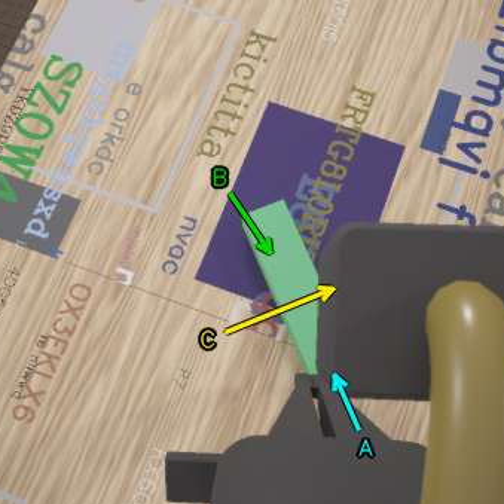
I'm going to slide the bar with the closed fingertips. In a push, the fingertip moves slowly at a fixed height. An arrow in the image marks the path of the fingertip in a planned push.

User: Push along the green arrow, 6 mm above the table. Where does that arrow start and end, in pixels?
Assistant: From (230, 194) to (270, 252)

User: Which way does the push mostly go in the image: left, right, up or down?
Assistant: down

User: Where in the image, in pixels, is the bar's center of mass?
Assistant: (298, 294)

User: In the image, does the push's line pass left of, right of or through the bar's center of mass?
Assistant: Through it

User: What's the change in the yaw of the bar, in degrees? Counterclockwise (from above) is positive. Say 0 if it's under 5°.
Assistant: 0
